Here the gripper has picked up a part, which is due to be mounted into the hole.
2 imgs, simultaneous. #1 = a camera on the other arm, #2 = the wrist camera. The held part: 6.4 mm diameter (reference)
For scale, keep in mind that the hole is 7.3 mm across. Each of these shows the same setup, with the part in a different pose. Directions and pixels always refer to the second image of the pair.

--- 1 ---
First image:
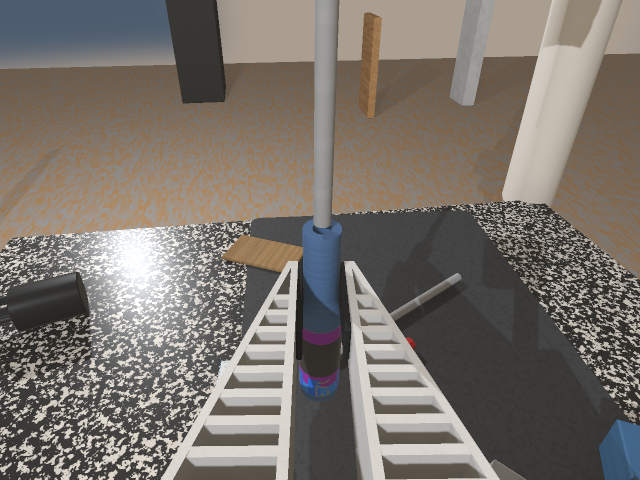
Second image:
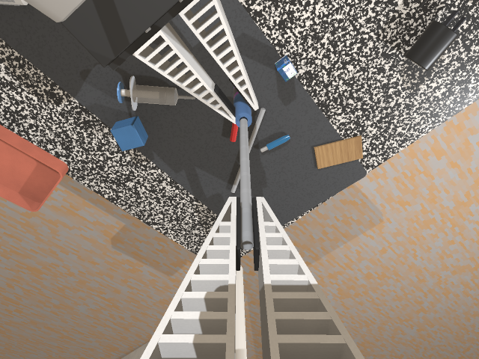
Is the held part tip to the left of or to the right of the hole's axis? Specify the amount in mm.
0.0 mm
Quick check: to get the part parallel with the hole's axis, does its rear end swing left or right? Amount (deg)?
0°
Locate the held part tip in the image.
[243, 121]

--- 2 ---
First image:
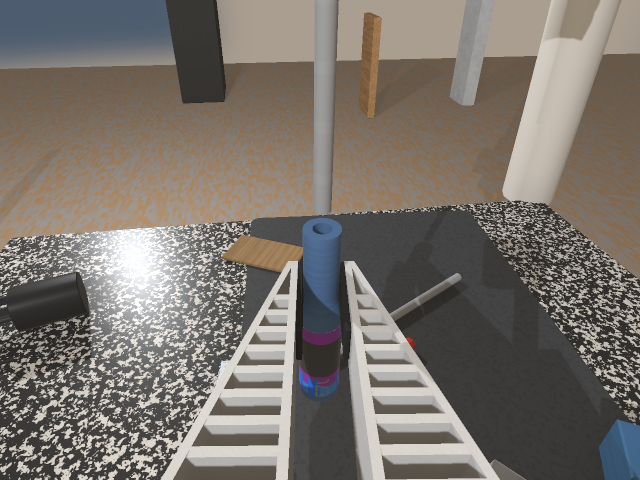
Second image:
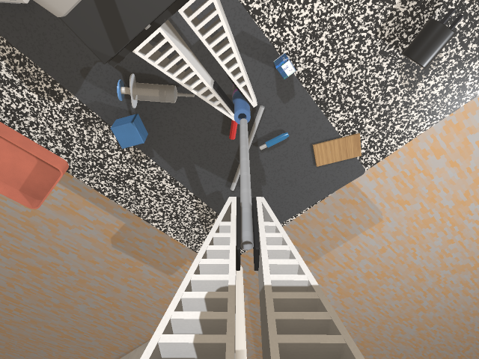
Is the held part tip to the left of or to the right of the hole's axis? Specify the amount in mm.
right, 1.0 mm
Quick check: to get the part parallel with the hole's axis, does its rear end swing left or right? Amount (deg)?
0°
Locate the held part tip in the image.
[243, 121]

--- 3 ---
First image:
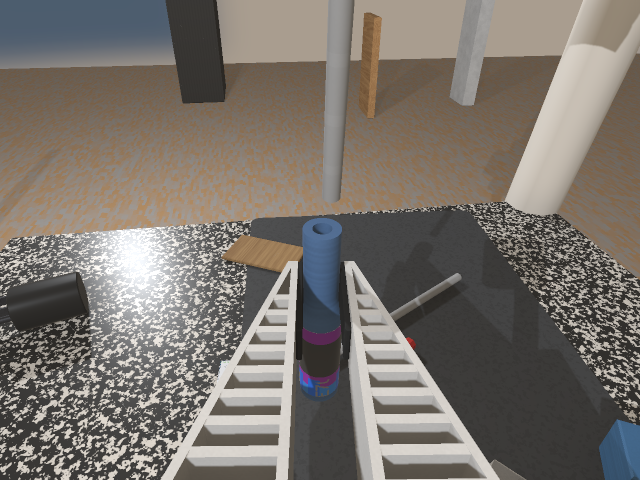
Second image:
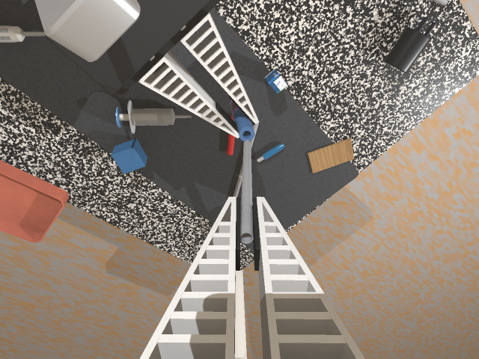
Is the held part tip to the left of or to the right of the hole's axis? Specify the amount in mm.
left, 1.8 mm
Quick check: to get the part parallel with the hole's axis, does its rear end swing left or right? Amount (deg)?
right, 5°
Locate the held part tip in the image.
[247, 143]

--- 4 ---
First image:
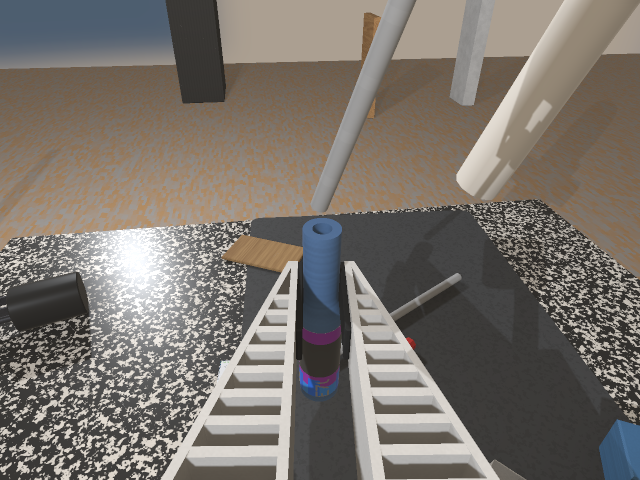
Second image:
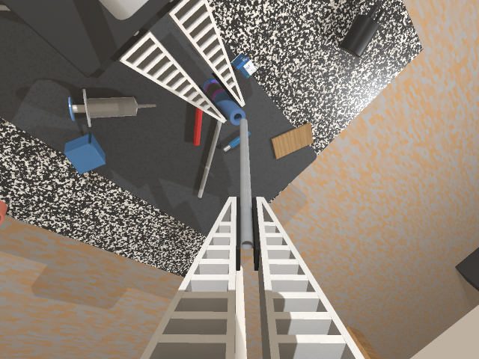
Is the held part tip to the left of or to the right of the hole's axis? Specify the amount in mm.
right, 2.4 mm
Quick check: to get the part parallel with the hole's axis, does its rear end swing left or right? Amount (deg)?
right, 19°
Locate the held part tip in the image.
[243, 121]

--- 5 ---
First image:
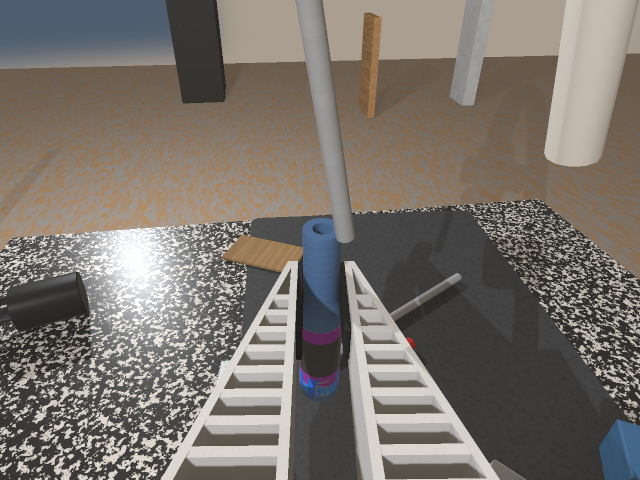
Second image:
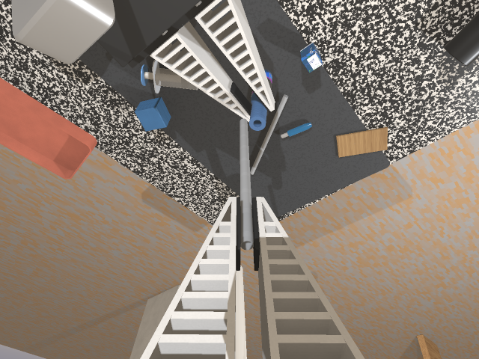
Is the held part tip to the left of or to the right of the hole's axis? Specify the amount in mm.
left, 11.7 mm
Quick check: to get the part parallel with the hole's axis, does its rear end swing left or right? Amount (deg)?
left, 6°
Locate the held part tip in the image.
[243, 121]
